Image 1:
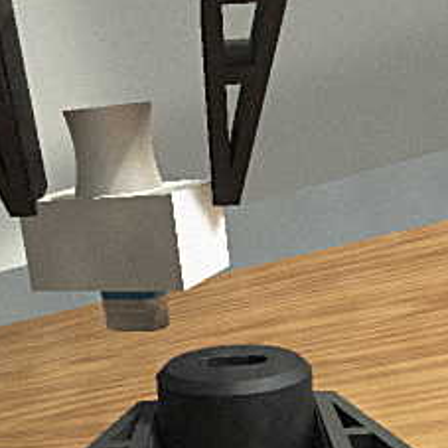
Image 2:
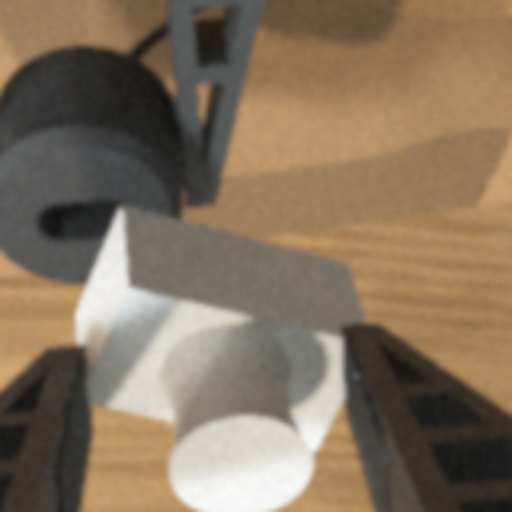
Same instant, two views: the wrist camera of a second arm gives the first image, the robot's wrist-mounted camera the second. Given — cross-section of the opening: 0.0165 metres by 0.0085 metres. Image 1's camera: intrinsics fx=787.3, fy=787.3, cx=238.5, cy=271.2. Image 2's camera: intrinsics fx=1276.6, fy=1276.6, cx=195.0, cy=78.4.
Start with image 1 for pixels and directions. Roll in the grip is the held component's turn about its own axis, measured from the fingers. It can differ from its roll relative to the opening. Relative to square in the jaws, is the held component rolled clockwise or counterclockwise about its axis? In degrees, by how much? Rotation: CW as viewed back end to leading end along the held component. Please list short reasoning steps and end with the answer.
Across its leading end, its midline runs from [110, 326] to [166, 327]
Square in the fingers, that would run from [106, 330] to [170, 322]
So it's rolled about 25° clockwise
=> Clockwise, 25 degrees
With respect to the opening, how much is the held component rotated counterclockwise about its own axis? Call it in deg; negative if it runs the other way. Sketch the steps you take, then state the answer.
Across its leading end, its midline runs from [110, 326] to [166, 327]
Matched to the opening, that would run from [106, 330] to [170, 322]
So it's rolled about 25° clockwise
=> -25
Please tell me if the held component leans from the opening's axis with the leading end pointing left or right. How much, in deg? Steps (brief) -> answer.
Leading end at [138, 326]
30 mm back along its center line: [119, 194]
If it were straight, that would be at [128, 193]
The difference has a component of 8.3 px left
At about 4.61 px/mm, that's 8.3 / 4.61 = 1.8 mm
Its back end leans asin(1.8 / 30) = 3° that way, so its leading end points right
=> Right, 3 degrees
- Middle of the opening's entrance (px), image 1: [230, 360]
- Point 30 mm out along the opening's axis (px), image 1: [223, 230]
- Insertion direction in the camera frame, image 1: [0.05, 0.99, 0.16]
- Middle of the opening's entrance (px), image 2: [85, 221]
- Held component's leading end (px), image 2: [205, 244]
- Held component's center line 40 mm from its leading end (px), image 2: [233, 418]
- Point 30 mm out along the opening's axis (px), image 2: [79, 346]
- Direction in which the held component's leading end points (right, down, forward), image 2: [-0.09, -0.50, 0.86]
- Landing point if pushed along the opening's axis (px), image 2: [202, 209]
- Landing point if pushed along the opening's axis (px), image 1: [141, 366]
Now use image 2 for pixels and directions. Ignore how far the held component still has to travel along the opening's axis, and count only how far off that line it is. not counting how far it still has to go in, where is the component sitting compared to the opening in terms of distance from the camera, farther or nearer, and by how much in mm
nearer, 2.4 mm
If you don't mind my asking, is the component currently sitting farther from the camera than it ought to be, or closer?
closer
